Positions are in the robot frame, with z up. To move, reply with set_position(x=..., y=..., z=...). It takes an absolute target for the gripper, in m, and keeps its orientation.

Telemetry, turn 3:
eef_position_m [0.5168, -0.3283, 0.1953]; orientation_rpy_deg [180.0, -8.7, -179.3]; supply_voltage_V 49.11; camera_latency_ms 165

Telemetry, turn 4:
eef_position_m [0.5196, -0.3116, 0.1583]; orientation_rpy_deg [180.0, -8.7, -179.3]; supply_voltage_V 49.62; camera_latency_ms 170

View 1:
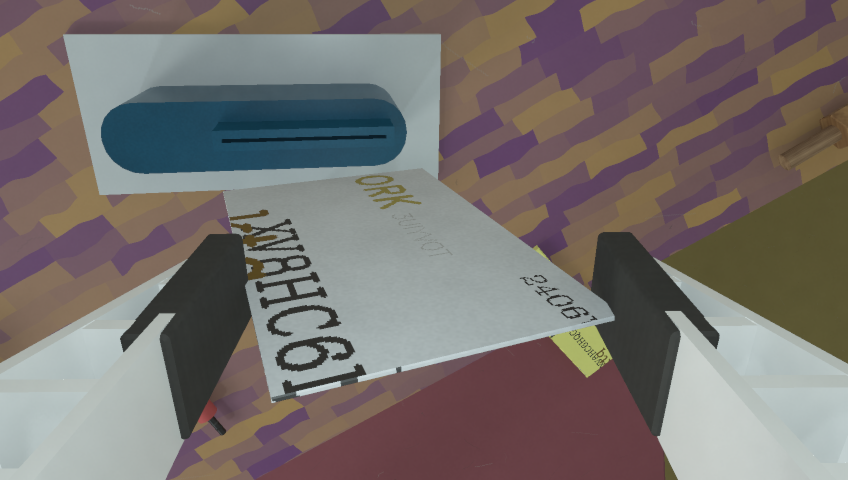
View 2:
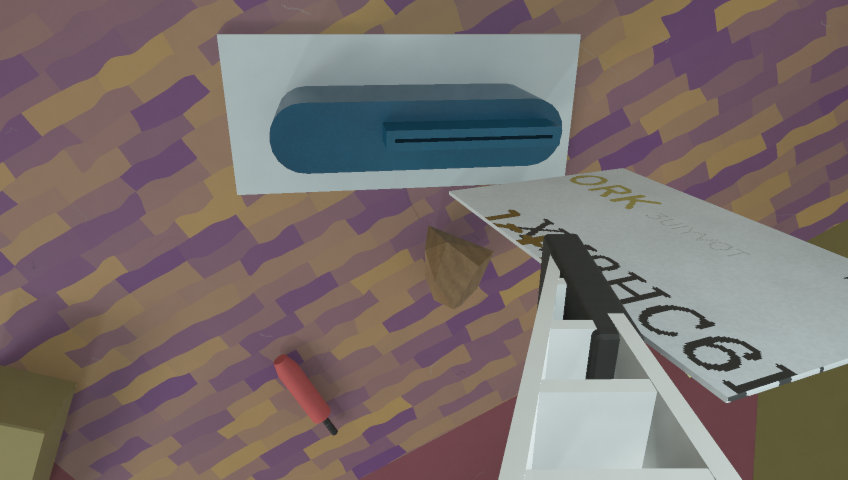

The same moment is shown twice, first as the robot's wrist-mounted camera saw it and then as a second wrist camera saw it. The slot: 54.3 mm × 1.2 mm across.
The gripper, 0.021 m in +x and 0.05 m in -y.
set_position(x=0.5406, y=-0.3616, z=0.1583)
